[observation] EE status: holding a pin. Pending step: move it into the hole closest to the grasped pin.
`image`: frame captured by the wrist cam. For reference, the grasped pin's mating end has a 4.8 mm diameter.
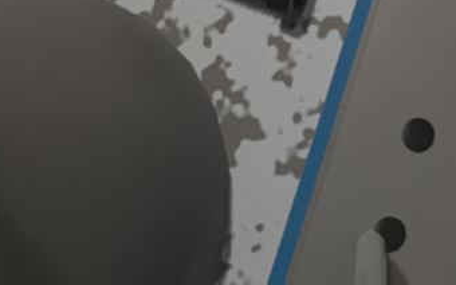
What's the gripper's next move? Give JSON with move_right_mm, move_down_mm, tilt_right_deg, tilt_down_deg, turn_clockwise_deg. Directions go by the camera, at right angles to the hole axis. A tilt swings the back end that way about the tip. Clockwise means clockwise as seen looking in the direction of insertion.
{"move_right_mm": 3.4, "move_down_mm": 1.0, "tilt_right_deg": 5, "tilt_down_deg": -16, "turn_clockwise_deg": 0}
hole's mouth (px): x=389, y=235
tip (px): x=371, y=230
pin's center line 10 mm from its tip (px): x=371, y=253
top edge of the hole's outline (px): x=389, y=216
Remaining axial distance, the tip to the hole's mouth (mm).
Can't tell exactly from nearly end-on: probably 0 to 11 mm. A side view would help.
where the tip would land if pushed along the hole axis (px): x=370, y=229
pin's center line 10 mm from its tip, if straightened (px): x=376, y=235
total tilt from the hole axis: 17 degrees
